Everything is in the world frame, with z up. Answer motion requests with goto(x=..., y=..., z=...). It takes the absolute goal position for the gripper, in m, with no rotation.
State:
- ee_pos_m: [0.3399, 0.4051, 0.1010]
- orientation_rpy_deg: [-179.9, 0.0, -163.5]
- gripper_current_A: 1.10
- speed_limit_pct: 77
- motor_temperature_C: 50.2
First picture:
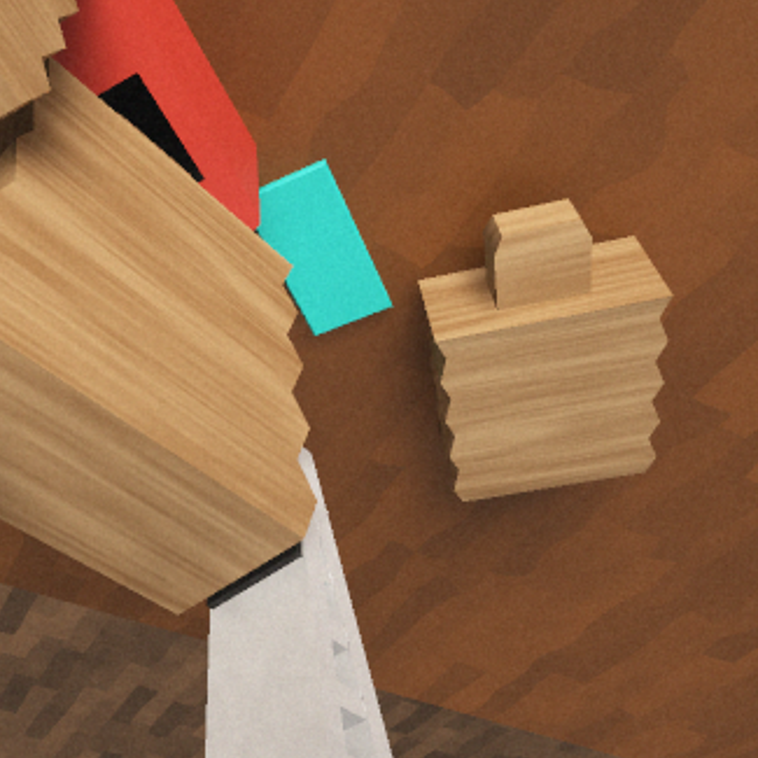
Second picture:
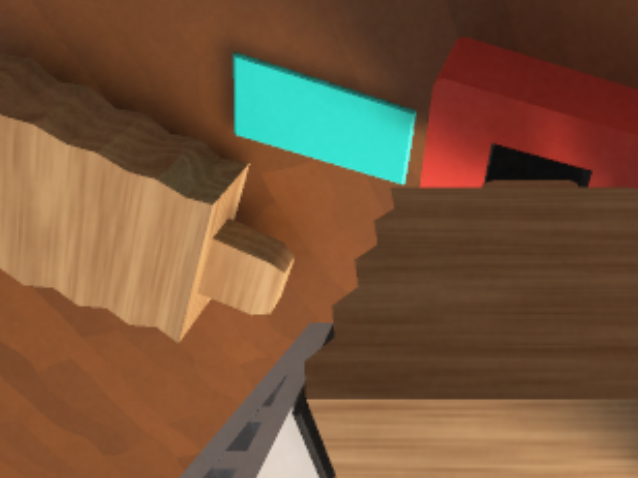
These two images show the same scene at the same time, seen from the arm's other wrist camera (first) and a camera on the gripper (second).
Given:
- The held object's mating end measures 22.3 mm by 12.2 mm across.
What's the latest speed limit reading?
77%

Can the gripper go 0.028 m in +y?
goto(x=0.3399, y=0.4331, z=0.1010)
